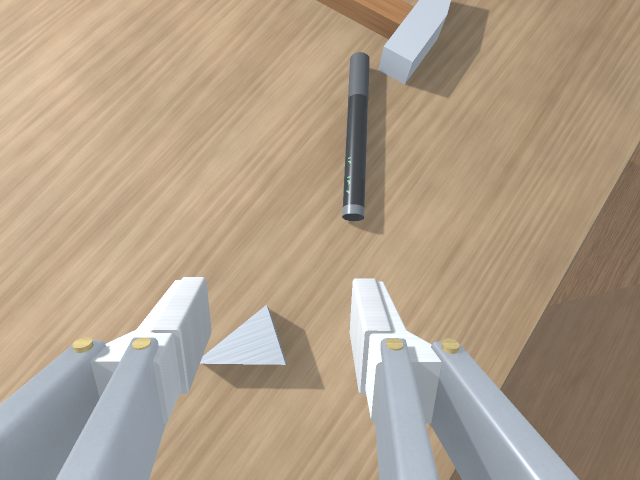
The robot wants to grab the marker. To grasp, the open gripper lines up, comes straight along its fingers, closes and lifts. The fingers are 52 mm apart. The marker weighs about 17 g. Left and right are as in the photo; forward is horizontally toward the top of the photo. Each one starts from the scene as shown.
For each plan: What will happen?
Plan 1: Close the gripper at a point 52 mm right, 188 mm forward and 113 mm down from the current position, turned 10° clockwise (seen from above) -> It's held firmly, and lifts cleanly.
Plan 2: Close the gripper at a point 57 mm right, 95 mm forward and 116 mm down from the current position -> It's held firmly, and lifts cleanly.
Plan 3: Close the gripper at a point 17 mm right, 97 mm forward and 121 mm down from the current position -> A finger hits the marker on the way in.
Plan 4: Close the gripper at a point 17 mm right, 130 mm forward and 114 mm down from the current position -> A finger hits the marker on the way in.
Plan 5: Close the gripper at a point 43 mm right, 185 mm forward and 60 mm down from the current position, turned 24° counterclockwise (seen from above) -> The fingers miss it, and close on air.
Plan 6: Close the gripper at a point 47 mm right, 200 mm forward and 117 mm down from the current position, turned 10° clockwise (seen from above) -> It's held firmly, and lifts cleanly.
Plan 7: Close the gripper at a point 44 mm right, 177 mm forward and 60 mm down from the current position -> The fingers miss it, and close on air.
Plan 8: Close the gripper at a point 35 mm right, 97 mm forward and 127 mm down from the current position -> A finger hits the table on the way in.
